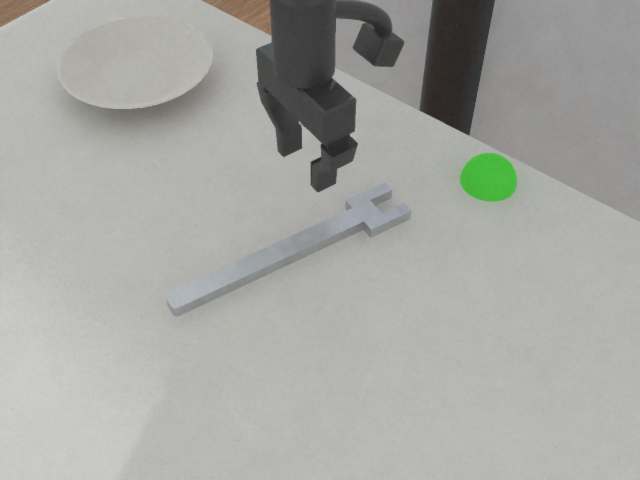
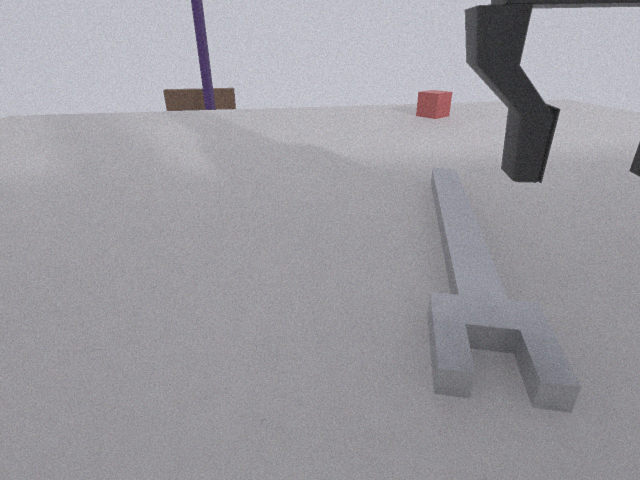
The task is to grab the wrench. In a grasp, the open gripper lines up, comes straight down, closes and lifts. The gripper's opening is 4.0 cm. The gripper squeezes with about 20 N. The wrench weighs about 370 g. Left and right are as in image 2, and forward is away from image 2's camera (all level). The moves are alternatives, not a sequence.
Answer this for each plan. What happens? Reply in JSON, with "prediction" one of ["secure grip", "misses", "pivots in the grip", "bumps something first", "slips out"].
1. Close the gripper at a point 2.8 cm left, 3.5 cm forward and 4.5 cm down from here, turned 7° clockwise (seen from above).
{"prediction": "secure grip"}
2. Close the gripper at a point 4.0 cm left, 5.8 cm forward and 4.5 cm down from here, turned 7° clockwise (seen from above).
{"prediction": "bumps something first"}
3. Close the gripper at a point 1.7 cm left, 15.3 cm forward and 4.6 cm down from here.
{"prediction": "pivots in the grip"}
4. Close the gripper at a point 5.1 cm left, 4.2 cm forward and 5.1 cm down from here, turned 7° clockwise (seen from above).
{"prediction": "bumps something first"}
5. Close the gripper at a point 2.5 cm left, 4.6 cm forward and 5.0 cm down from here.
{"prediction": "secure grip"}
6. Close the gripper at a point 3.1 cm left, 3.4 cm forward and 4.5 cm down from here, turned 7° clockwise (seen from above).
{"prediction": "secure grip"}
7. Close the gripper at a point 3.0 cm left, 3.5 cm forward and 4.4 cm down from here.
{"prediction": "secure grip"}
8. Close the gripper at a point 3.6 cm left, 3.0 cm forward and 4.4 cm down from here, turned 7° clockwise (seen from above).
{"prediction": "secure grip"}
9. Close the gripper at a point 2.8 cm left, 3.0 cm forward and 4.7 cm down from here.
{"prediction": "secure grip"}
